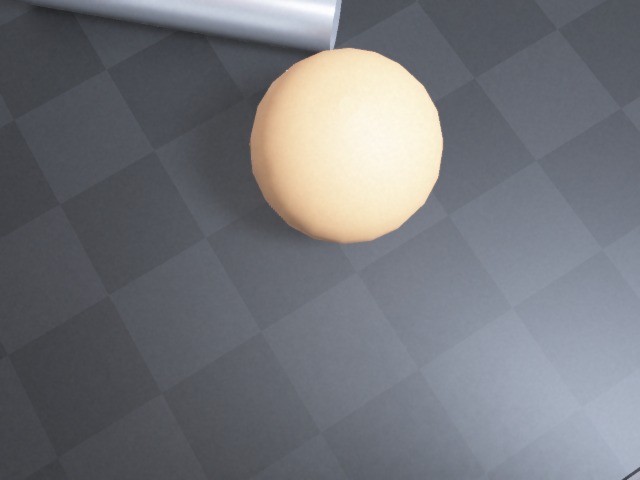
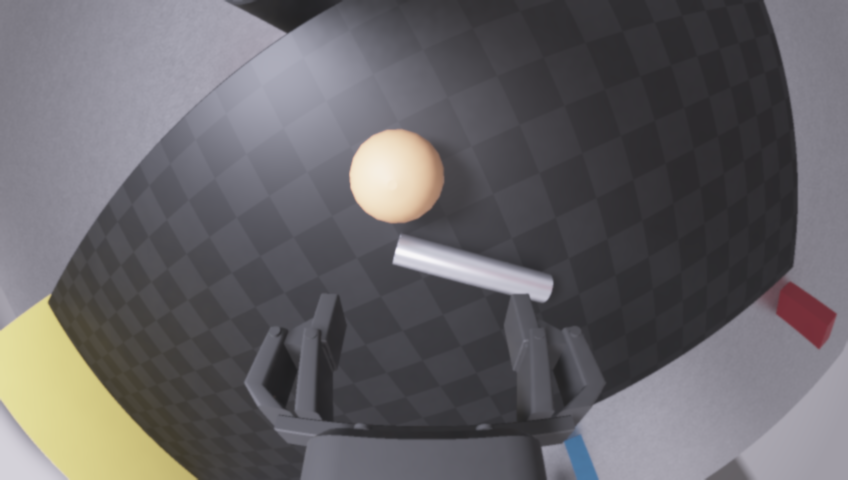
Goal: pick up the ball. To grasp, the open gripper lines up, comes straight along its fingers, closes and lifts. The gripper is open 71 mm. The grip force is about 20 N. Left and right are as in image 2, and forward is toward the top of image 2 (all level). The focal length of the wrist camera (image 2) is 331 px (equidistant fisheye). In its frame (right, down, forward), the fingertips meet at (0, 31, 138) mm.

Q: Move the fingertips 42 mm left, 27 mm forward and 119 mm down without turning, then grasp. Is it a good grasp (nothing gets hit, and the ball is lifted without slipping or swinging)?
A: No.
